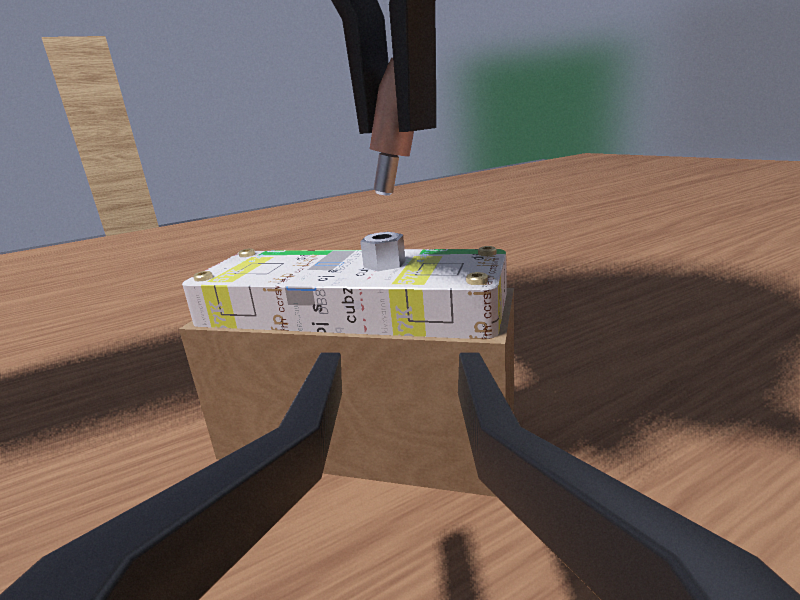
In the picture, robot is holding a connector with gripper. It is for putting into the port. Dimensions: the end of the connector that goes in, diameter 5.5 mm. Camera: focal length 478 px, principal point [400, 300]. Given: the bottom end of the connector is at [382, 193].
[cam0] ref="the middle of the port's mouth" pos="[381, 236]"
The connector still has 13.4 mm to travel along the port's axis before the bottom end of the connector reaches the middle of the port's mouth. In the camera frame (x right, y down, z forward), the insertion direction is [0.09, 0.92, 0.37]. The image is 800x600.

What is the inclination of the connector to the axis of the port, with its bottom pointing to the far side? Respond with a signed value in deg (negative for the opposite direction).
0
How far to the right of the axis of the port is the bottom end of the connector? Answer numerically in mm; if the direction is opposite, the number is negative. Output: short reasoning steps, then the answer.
Bottom at [382, 193], port at [381, 236]
Gap along the axis ≈ 13.4 mm
Pushed straight in, it lands at [387, 241]
Its miss has a component of 5.2 px right
Scale that way ≈ 3.46 px/mm
Offset = 5.2 / 3.46 = 1.5 mm
So: +1.5
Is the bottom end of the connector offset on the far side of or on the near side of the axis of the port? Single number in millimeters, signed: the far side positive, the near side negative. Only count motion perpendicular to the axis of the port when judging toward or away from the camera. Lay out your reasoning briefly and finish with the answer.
Bottom at [382, 193], port at [381, 236]
Gap along the axis ≈ 13.4 mm
Pushed straight in, it lands at [387, 241]
Its miss has a component of 5.4 px to the near side
Scale that way ≈ 0.86 px/mm
Offset = 5.4 / 0.86 = 6.3 mm
So: -6.3
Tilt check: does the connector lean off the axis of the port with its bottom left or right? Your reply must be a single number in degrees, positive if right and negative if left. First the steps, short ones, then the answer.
Bottom at [382, 193]
20 mm back along its center line: [395, 116]
If it were straight, that would be at [374, 115]
The difference has a component of 20.6 px right
At about 3.88 px/mm, that's 20.6 / 3.88 = 5.3 mm
Its back end leans asin(5.3 / 20) = 15° that way, so its bottom points left
So: -15
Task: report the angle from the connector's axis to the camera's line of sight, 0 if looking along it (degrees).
82
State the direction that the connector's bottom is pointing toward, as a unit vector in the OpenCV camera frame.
[-0.18, 0.92, 0.35]
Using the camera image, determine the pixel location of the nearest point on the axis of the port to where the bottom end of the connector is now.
[377, 190]
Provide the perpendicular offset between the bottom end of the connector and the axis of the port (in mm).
6.4
